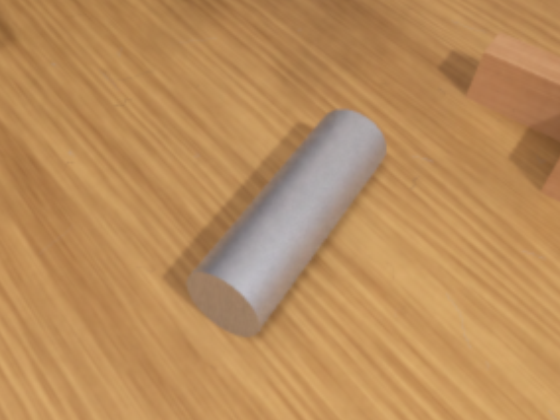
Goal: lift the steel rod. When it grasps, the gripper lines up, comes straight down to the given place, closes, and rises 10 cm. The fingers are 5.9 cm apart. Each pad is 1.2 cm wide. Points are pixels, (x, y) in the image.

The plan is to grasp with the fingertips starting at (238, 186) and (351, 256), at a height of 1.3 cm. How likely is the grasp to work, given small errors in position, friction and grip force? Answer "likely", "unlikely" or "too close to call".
likely
